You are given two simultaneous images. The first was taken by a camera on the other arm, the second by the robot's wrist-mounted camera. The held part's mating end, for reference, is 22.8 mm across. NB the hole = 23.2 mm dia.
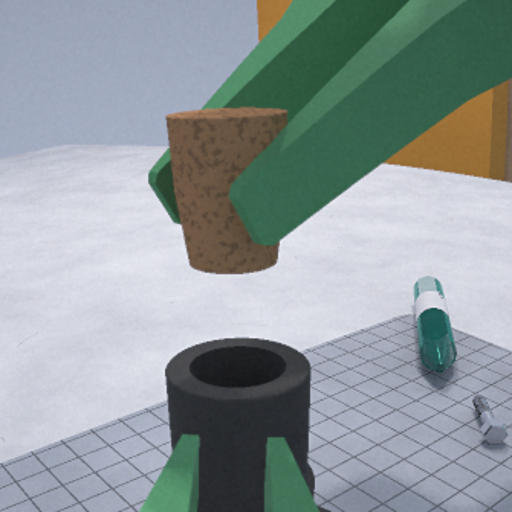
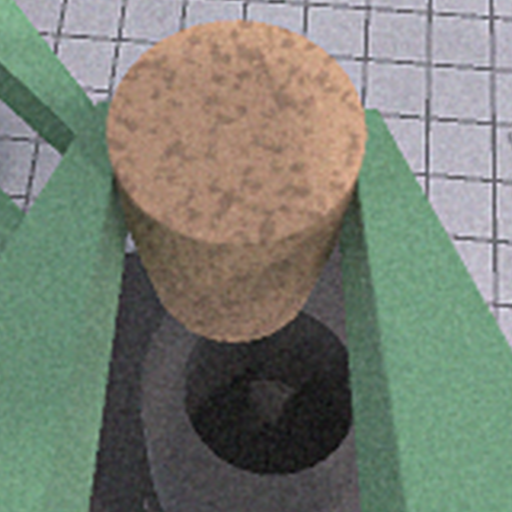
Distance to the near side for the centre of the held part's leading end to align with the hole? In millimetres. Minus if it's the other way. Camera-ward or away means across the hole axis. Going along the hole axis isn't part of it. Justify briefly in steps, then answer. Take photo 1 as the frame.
Photo 1: leading end at [233, 260], hole at [237, 365]
Photo 2: leading end at [232, 264], hole at [270, 387]
Let g be the gap along the axis, d the offset away from photo 1's camera, and s the offset to the right in photo 1
s ≈ -0.2 mm
In photo 1 it looks 22.4 mm out along the axis: 0.9 g + 0.43 d = 22.4
In photo 2 it looks -5.9 mm across the axis (right is positive): 0.82 d - 0.57 s = -5.9
Solving: g = 28.4 mm, d = -7.3 mm
So: -7.3
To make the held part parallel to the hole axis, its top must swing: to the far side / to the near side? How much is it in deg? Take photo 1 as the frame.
0°
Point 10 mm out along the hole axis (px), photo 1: [236, 326]
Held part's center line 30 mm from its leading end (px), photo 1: [226, 120]
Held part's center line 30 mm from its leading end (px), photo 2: [235, 135]
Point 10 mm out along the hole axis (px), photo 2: [273, 361]
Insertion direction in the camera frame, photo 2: [0.05, 0.51, 0.86]
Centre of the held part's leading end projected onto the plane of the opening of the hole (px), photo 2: [230, 349]
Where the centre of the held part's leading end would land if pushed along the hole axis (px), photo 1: [237, 379]
